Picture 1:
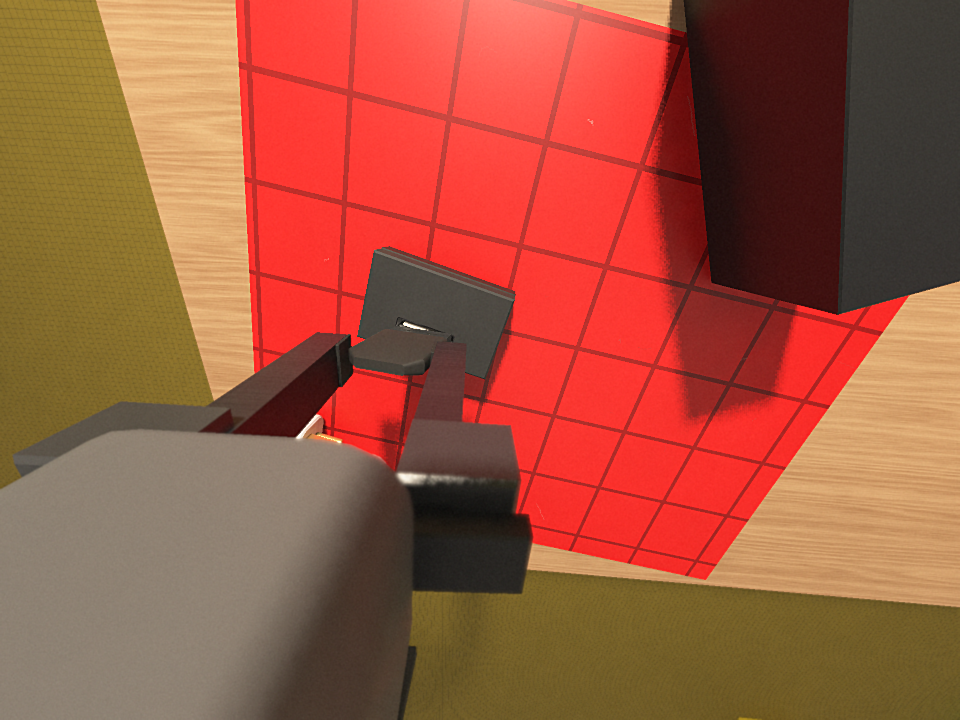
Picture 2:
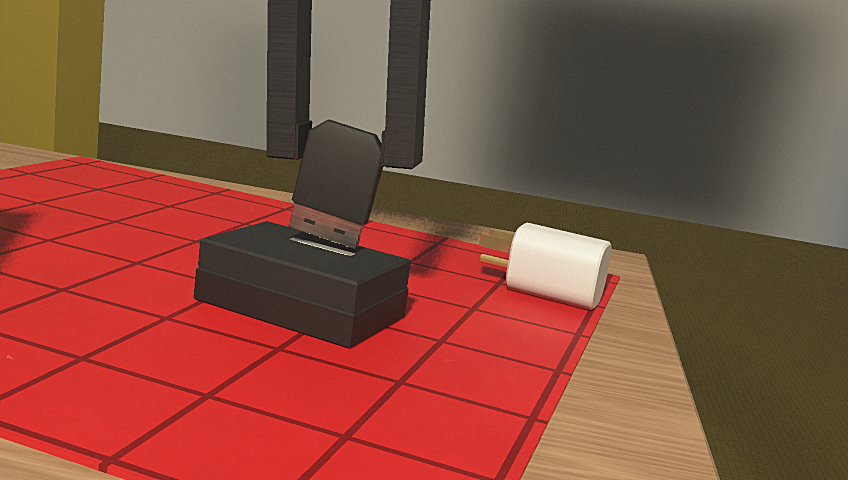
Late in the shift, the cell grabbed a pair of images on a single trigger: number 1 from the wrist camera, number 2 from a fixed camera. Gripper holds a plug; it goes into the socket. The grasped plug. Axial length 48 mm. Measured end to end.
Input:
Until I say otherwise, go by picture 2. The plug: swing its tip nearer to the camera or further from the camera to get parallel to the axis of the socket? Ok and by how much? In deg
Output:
2.2 deg nearer

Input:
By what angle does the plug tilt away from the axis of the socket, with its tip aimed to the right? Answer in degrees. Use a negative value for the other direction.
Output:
-7.6

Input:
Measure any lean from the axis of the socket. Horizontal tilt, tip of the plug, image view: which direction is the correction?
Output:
Right

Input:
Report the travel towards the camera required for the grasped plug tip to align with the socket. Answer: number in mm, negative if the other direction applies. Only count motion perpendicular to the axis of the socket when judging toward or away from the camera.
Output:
0.0

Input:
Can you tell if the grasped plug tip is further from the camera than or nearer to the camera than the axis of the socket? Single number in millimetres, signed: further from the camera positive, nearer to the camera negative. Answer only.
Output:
0.0

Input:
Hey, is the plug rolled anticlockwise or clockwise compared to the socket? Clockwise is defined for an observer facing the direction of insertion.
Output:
Anticlockwise
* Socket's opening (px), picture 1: [425, 331]
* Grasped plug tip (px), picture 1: [423, 333]
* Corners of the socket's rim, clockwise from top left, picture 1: [398, 317], [454, 336], [451, 345], [396, 326]
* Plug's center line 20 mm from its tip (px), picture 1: [407, 345]
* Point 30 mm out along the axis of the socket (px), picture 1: [410, 350]
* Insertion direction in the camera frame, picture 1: [0.06, -0.38, 0.92]
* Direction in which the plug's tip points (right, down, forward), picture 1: [0.19, -0.36, 0.91]
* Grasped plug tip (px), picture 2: [323, 236]
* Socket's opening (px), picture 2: [321, 246]
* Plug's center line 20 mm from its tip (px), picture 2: [334, 192]
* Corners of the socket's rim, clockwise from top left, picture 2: [288, 239], [294, 237], [356, 253], [350, 256]
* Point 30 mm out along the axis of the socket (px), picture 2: [330, 176]
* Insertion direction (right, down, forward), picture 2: [-0.14, 0.96, 0.25]
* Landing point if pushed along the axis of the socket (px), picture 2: [321, 246]
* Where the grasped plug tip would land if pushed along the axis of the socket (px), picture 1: [425, 331]
